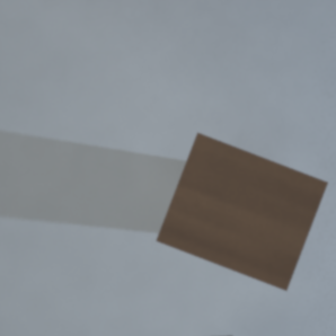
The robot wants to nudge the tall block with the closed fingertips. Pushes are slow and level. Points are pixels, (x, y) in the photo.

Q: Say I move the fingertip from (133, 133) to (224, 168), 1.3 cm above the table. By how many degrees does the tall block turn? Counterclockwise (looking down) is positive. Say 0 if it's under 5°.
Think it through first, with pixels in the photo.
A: In the photo, it goes mostly right.
The center of mass is at (239, 206).
The push's line passes above the center of mass.
Pushing right, above the center of mass, turns it clockwise.
Answer: -54
